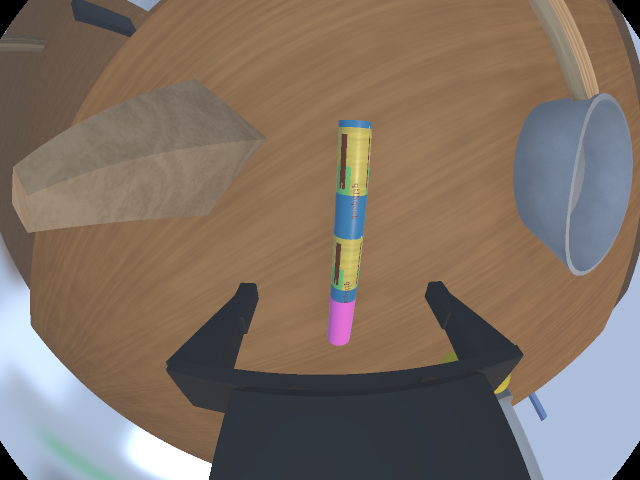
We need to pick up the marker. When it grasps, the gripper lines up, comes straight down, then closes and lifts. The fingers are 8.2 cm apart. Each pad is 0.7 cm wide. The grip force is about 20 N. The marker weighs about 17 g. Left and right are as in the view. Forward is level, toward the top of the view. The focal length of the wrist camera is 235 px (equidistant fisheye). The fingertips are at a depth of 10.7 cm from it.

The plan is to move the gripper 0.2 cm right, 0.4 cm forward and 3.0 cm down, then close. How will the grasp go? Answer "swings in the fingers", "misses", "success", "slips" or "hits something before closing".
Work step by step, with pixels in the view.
Open fingertips: (272, 254) and (411, 254)
Their height above the table: 0.7 cm
Way in: clear.
The fingers overlap it by 0.9 cm from their tips.
Width at the pads: 1.5 cm
Once gripped, the pads press on it head-on.
Weight: about 17 g
Center of mass: (347, 253), 0.2 cm horizontally from the middle of where it's gripped
The pads can hold that.
Answer: success

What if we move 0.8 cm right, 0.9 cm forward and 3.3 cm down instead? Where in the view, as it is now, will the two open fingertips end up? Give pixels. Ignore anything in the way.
(283, 243) and (421, 243)

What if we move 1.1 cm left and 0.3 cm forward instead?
(236, 285) and (407, 285)

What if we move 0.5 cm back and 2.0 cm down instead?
(267, 276) and (411, 275)

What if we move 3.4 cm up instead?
(238, 346) and (454, 339)
